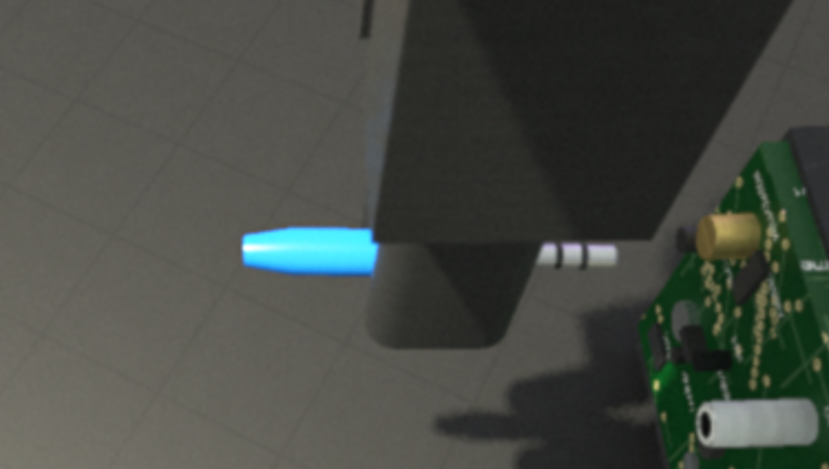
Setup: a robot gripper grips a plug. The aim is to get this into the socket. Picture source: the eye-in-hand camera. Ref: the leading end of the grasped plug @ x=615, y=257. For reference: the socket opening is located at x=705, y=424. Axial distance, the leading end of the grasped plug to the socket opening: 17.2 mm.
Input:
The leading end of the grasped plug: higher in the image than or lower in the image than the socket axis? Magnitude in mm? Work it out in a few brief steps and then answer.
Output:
Tip at x=615, y=257, socket at x=705, y=424
Gap along the axis ≈ 17.2 mm
Pushed straight in, it lands at x=738, y=253
Its miss has a component of 170.2 px up in the image
Scale that way ≈ 6.79 px/mm
Offset = 170.2 / 6.79 = 25.1 mm
So: higher, 25.1 mm
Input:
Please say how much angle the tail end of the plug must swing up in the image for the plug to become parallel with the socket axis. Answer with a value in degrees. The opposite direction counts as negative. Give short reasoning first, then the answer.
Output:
Tip at x=615, y=257
50 mm back along its center line: x=263, y=251
If it were straight, that would be at x=263, y=271
The difference has a component of 21.0 px up in the image
At about 6.92 px/mm, that's 21.0 / 6.92 = 3.0 mm
Its tail end leans asin(3.0 / 50) = 3° that way, so its tip points down in the image
So: -3
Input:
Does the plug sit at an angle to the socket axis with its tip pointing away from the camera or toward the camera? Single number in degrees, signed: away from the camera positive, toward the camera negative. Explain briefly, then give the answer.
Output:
If it were straight, the plug would be seen about 70° from end-on
It's seen about 72° from end-on
Its tail end leans 72 - 70 = 2° away from the camera, so its tip points toward the camera
So: -2
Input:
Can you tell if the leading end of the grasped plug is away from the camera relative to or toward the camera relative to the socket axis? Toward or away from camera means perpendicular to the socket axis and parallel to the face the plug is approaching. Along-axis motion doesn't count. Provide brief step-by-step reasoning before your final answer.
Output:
Tip at x=615, y=257, socket at x=705, y=424
Gap along the axis ≈ 17.2 mm
Pushed straight in, it lands at x=738, y=253
Its miss has a component of 37.6 px toward the camera
Scale that way ≈ 3.16 px/mm
Offset = 37.6 / 3.16 = 11.9 mm
So: toward
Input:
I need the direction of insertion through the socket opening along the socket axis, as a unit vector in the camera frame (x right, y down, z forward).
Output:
[1.00, -0.03, -0.04]
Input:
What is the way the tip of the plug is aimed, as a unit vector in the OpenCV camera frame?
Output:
[1.00, 0.03, -0.07]
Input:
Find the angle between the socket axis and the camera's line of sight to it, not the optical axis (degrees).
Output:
66 degrees
